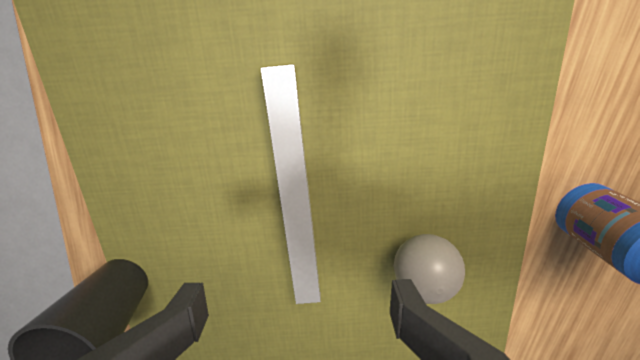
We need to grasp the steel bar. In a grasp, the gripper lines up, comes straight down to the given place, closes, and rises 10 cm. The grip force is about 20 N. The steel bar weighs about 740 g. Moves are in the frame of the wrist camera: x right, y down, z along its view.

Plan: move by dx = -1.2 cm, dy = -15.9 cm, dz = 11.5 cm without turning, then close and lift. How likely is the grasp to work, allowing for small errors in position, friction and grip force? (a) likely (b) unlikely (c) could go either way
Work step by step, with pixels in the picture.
Open fingertips: (242, 44) and (344, 43)
Their height above the table: 1.1 cm
Way in: clear.
Between the pads: nothing. They close 0.7 cm to the side of it.
Answer: b
